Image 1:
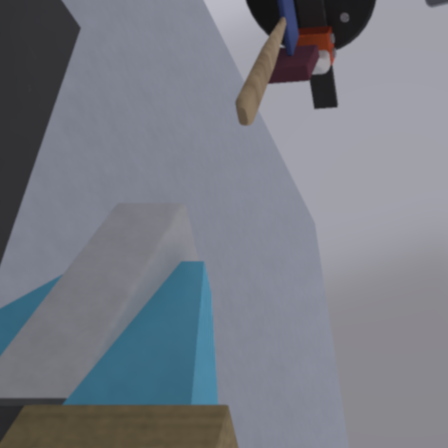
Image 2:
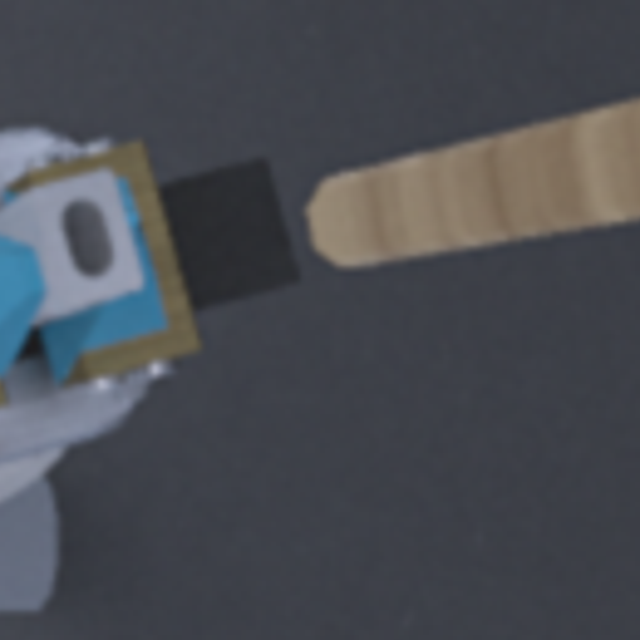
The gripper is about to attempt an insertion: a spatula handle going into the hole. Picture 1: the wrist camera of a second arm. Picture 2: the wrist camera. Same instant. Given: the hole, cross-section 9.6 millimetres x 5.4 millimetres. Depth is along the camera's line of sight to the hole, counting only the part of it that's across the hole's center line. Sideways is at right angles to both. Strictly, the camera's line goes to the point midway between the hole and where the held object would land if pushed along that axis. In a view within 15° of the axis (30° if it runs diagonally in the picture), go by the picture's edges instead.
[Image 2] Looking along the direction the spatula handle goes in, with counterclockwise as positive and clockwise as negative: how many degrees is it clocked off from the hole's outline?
-4°
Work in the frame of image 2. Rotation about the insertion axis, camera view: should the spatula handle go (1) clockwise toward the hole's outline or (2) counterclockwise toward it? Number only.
2
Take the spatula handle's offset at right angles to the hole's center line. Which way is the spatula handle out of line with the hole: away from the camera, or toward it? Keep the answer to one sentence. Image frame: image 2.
It is out of line away from the camera.
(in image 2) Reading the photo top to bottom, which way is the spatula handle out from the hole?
Toward the bottom
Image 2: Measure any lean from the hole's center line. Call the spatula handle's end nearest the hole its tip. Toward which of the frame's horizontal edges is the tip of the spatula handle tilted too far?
Toward the top edge
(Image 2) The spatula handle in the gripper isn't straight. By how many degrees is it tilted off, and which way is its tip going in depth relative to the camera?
4°, tip toward the camera
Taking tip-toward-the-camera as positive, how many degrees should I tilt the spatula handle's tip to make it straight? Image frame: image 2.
-4 degrees
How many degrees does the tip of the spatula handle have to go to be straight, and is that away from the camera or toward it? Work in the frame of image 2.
4°, away from the camera
